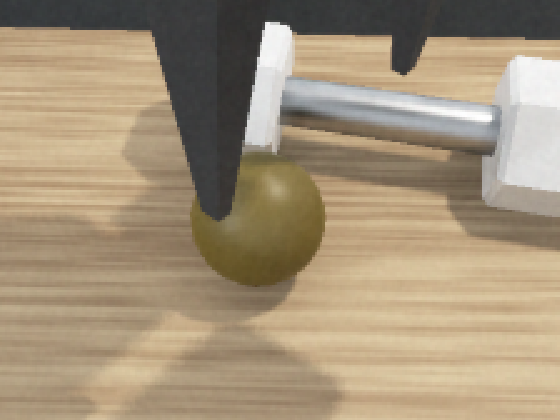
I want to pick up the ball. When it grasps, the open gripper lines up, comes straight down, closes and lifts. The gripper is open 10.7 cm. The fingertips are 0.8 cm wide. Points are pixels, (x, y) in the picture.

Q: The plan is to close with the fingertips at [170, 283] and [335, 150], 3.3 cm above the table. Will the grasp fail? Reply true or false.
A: false
